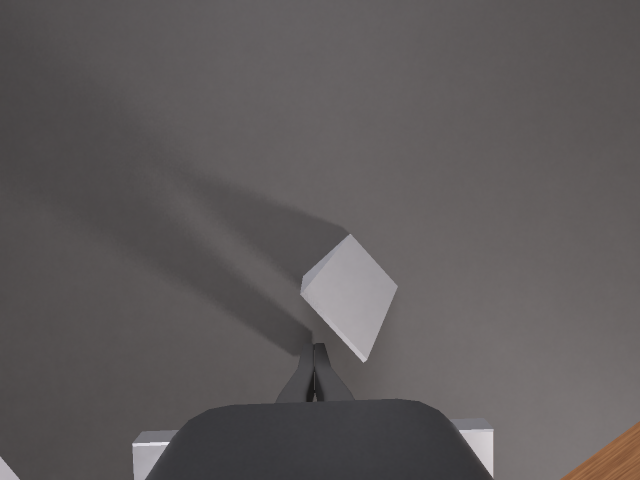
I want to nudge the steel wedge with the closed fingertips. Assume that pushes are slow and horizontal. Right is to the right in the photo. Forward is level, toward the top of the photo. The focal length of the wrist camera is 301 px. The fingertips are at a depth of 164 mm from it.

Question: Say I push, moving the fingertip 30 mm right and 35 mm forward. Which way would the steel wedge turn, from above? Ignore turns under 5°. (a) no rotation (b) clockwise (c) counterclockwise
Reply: c

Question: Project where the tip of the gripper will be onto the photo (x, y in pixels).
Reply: (369, 291)

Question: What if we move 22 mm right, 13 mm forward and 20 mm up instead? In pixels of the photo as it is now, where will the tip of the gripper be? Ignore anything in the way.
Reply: (359, 346)

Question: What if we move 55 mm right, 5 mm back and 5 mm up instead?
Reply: (416, 367)

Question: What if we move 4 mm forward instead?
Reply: (314, 348)

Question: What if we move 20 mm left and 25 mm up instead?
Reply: (270, 379)

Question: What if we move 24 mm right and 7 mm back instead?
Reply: (358, 368)
